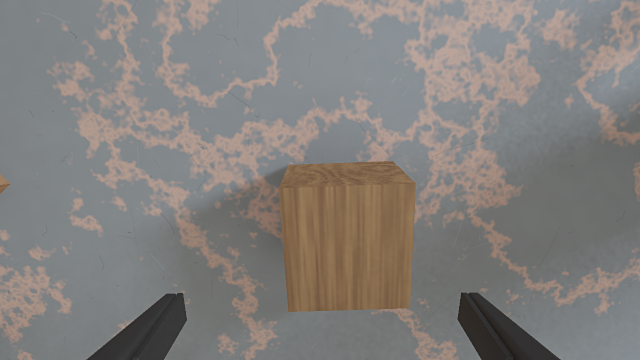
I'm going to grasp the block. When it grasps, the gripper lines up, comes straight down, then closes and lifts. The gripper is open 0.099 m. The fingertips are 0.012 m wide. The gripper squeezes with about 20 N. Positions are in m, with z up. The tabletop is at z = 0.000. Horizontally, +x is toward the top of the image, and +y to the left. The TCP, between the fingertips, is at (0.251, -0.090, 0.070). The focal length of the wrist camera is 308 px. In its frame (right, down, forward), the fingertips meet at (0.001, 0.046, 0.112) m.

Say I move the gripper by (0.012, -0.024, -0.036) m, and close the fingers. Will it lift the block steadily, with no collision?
Yes.
